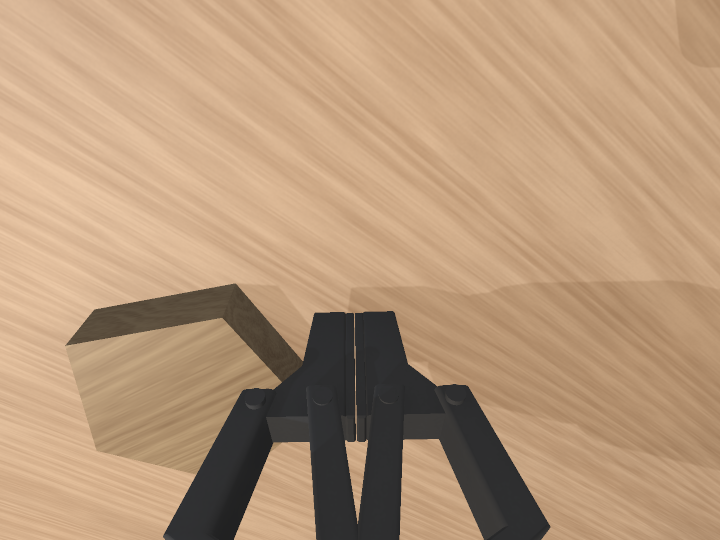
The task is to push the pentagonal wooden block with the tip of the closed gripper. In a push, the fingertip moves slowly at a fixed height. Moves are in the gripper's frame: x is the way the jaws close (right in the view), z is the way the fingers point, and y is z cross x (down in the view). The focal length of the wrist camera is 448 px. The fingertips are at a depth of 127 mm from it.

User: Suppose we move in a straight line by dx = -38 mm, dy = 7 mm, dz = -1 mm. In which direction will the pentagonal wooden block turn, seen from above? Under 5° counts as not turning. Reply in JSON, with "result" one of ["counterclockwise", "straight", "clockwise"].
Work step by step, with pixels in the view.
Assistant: The push goes from (354, 325) to (224, 346).
In the view, it goes mostly left.
The center of mass is at (196, 388). Projected to the push's height, it's at (192, 398).
The push's line passes above the center of mass.
Pushing left, above the center of mass, turns it counterclockwise.
Answer: {"result": "counterclockwise"}
